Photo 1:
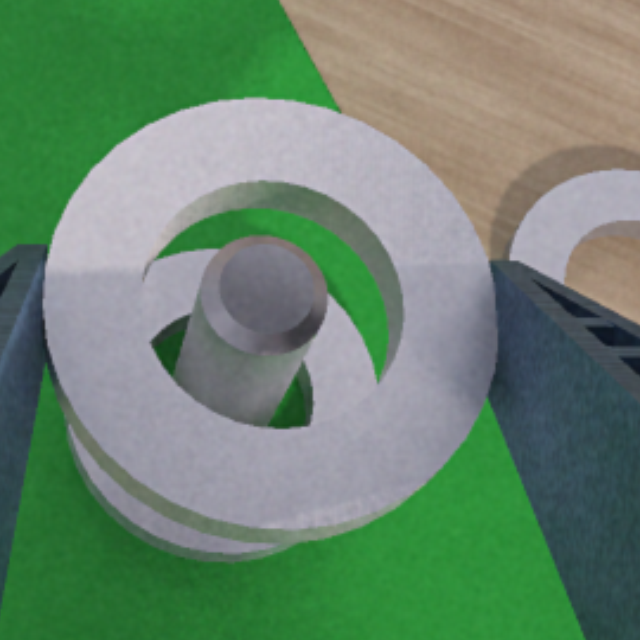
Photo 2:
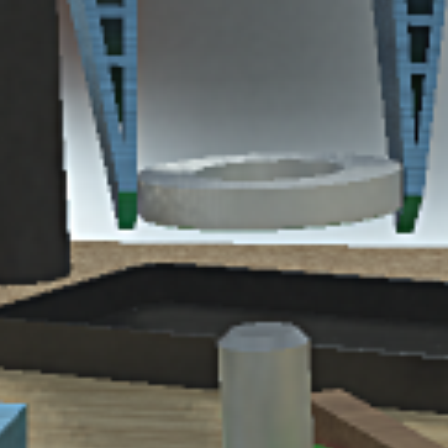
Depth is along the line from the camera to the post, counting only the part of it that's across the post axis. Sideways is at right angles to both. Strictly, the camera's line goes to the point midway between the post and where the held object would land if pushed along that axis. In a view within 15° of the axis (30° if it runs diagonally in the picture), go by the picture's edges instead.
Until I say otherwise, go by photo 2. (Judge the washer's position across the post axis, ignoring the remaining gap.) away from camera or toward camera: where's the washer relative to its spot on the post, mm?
away from camera, 12 mm
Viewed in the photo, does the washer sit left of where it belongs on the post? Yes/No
No
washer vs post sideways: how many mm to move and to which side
2 mm, left
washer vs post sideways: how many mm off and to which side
2 mm, right
